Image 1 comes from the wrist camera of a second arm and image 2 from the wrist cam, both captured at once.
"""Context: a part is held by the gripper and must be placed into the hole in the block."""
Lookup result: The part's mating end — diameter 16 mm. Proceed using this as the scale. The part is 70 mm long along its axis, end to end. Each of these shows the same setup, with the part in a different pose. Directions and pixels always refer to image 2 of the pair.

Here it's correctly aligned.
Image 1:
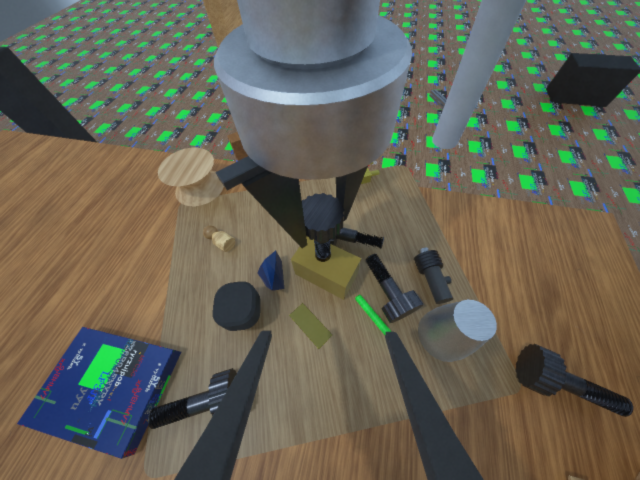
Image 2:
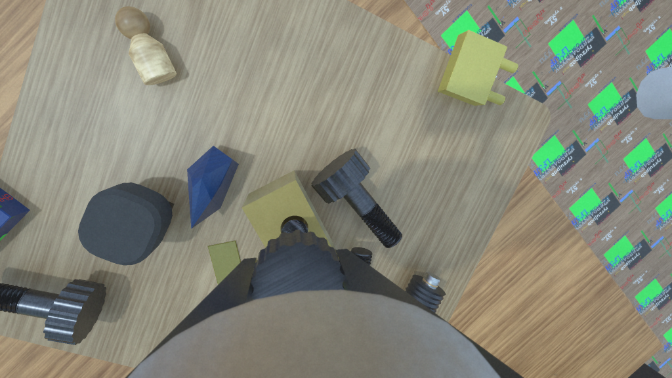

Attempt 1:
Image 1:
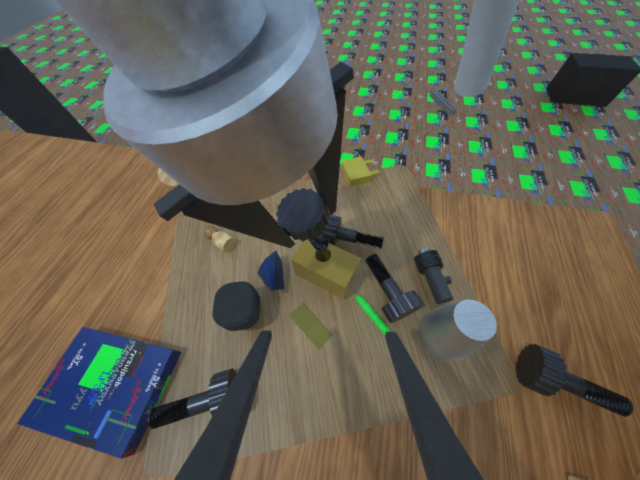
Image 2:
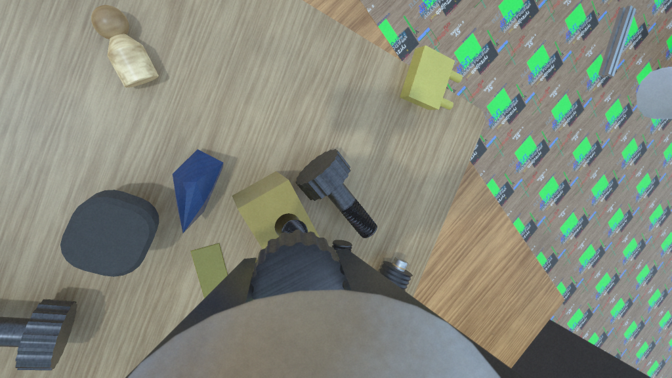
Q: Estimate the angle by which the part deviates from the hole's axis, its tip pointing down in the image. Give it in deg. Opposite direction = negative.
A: 0.0
